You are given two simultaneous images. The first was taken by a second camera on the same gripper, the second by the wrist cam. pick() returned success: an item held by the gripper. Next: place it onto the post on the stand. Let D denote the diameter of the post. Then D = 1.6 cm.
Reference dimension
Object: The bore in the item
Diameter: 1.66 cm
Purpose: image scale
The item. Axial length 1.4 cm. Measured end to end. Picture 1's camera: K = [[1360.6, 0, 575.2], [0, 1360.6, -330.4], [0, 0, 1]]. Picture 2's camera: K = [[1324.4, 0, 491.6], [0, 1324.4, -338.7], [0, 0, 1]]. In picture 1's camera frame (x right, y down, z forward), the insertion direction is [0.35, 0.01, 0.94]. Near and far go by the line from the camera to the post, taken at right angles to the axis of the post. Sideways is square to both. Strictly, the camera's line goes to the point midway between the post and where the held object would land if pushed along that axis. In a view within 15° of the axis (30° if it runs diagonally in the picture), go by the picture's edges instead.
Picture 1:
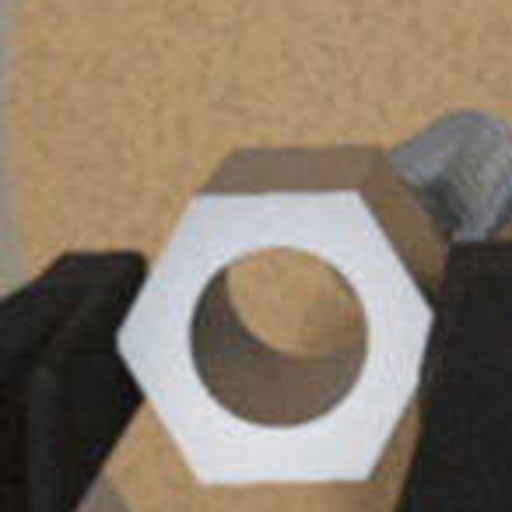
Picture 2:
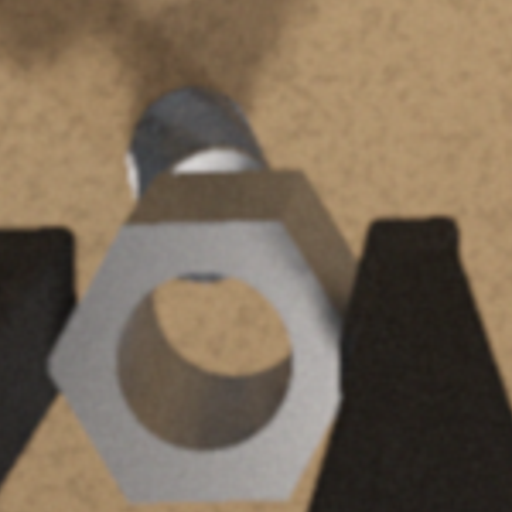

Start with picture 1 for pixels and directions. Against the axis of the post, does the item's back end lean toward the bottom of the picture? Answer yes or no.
Yes
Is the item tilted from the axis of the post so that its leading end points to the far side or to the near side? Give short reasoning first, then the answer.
Leading end at (309, 272)
10 mm back along its center line: (287, 319)
If it were straight, that would be at (252, 316)
The difference has a component of 23.9 px to the near side
At about 8.98 px/mm, that's 23.9 / 8.98 = 2.7 mm
Its back end leans asin(2.7 / 10) = 16° that way, so its leading end points to the far side
Answer: Far side
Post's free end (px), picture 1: (379, 244)
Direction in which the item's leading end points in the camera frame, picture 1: [0.01, 0.01, 1.00]
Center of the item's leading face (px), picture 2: (234, 293)
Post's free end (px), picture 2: (214, 216)
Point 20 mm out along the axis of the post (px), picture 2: (242, 293)
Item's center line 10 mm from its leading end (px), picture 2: (213, 342)
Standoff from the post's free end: 14.2 mm
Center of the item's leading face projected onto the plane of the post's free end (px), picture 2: (215, 238)
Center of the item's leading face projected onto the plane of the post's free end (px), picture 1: (379, 220)
